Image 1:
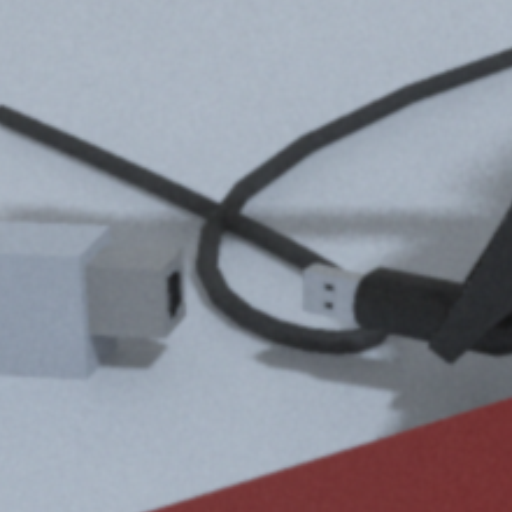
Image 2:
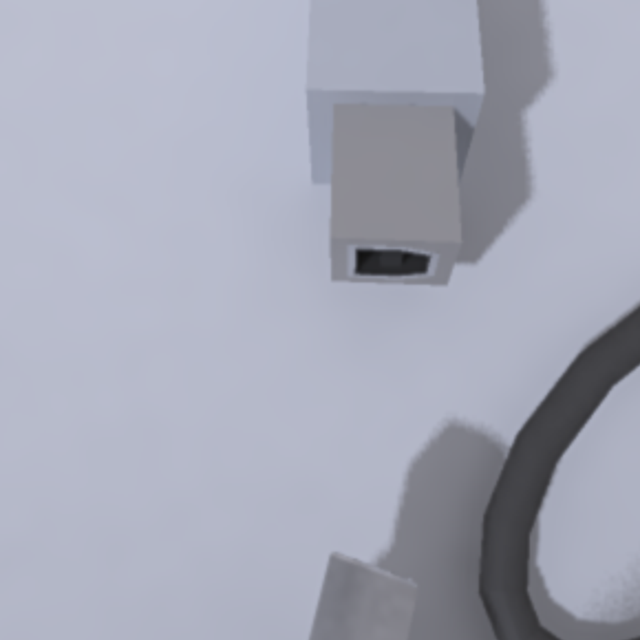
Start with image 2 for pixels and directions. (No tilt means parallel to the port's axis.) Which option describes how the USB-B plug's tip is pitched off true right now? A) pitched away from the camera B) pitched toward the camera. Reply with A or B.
B
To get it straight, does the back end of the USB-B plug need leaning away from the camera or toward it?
Toward the camera
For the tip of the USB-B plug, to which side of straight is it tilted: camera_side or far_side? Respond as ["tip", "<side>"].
["tip", "camera_side"]
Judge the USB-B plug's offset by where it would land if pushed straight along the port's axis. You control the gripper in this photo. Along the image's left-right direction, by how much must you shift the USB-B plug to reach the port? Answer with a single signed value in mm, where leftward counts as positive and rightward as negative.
-2.0 mm
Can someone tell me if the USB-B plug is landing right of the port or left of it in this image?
It's landing left of it.
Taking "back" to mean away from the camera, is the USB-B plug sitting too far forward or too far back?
too far forward
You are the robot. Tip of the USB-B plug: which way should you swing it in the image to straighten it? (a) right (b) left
b
